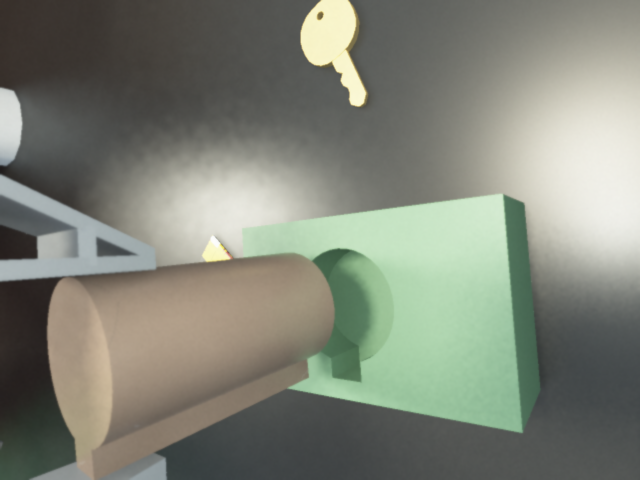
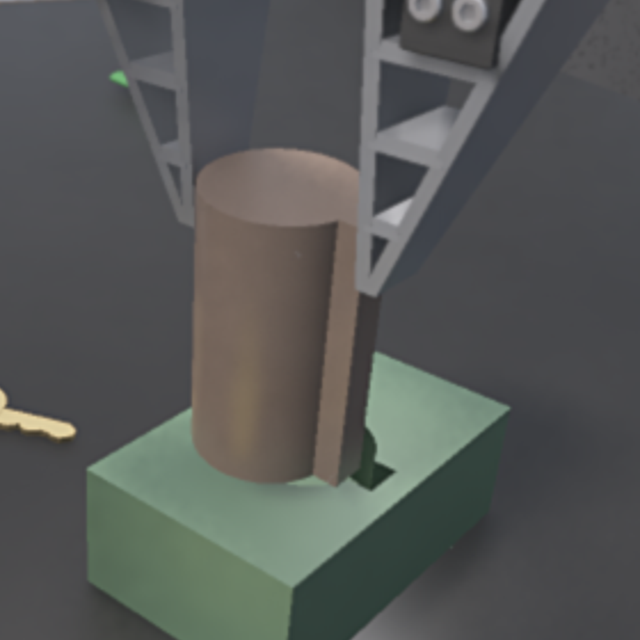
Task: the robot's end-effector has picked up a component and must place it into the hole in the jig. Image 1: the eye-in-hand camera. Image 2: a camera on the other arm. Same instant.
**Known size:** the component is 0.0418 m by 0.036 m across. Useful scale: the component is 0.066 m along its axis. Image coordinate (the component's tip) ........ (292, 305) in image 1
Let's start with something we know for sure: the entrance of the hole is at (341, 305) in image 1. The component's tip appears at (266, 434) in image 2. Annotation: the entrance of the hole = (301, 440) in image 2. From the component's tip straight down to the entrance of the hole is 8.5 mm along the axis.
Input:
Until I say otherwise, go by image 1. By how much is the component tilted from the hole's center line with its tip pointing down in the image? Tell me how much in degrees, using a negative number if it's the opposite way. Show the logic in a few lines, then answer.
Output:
Tip at (292, 305)
50 mm back along its center line: (148, 342)
If it were straight, that would be at (156, 335)
The difference has a component of 5.1 px down in the image
At about 4.25 px/mm, that's 5.1 / 4.25 = 1.2 mm
Its tail end leans asin(1.2 / 50) = 1° that way, so its tip points up in the image
Answer: -1
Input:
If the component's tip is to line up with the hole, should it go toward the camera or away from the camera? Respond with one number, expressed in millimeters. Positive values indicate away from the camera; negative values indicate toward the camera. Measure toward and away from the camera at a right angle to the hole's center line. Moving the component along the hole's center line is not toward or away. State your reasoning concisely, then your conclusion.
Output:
Image 1: tip at (292, 305), hole at (341, 305)
Image 2: tip at (266, 434), hole at (301, 440)
Let g be the gap along the axis, d the offset away from image 1's camera, and s the offset downward in image 1
s ≈ -3.7 mm
In image 1 it looks 16.1 mm out along the axis: 0.56 g + 0.83 d + 0.02 s = 16.1
In image 2 it looks 0.7 mm out along the axis: 0.83 g - 0.52 d - 0.2 s = 0.7
Solving: g = 8.5 mm, d = 13.7 mm
Answer: -13.7
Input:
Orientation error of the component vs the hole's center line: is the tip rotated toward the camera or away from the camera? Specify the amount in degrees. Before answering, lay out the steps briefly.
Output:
Tip at (292, 305)
50 mm back along its center line: (148, 342)
If it were straight, that would be at (156, 335)
The difference has a component of 9.9 px away from the camera
At about 2.33 px/mm, that's 9.9 / 2.33 = 4.2 mm
Its tail end leans asin(4.2 / 50) = 5° that way, so its tip points toward the camera
Answer: Toward, 5°
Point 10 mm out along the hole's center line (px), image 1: (324, 309)
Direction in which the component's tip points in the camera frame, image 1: [0.64, -0.05, 0.76]
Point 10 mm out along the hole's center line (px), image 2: (304, 407)
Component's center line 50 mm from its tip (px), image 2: (278, 251)
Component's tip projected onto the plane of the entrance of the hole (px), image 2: (263, 463)
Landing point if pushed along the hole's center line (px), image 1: (307, 301)
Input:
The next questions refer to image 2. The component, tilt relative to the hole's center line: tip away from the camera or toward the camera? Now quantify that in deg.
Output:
Away, 5°
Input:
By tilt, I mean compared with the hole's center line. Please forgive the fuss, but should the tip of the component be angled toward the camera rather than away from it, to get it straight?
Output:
Yes
